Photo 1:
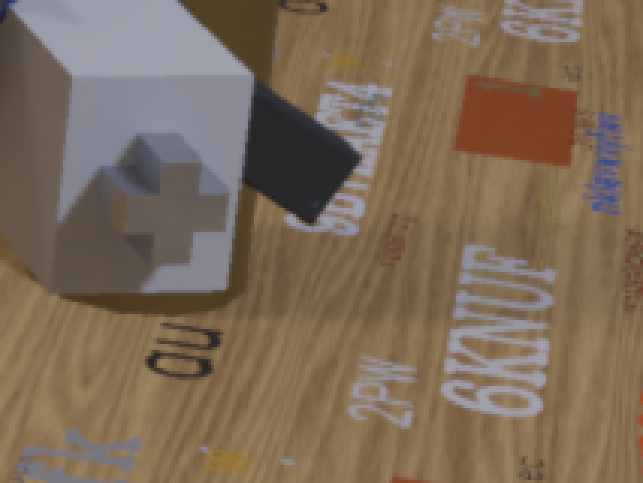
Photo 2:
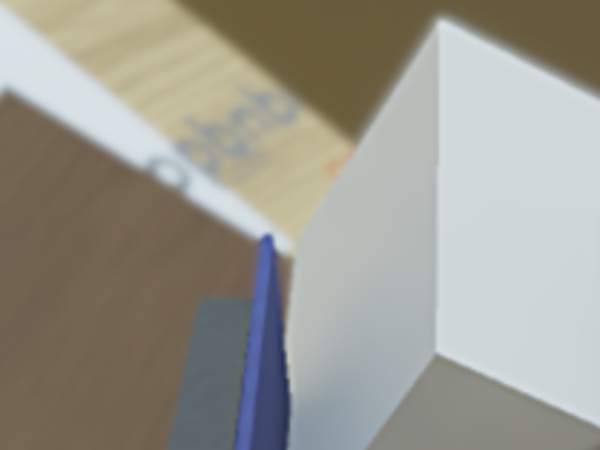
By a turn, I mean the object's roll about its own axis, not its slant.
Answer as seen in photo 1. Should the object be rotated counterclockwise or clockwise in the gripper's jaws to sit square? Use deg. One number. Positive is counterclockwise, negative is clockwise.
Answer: -32

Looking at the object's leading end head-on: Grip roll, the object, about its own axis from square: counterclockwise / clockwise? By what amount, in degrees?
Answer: Counterclockwise, 32°

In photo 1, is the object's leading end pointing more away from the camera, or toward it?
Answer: Toward

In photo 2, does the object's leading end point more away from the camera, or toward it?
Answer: Away
